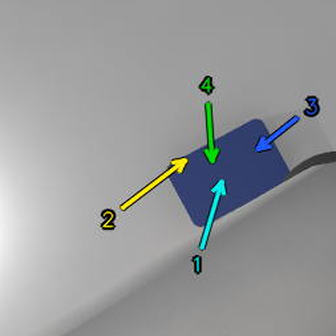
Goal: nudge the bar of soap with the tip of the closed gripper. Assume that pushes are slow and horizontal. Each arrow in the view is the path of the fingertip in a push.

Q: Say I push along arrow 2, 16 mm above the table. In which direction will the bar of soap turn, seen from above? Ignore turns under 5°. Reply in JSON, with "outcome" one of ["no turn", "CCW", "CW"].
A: {"outcome": "CW"}
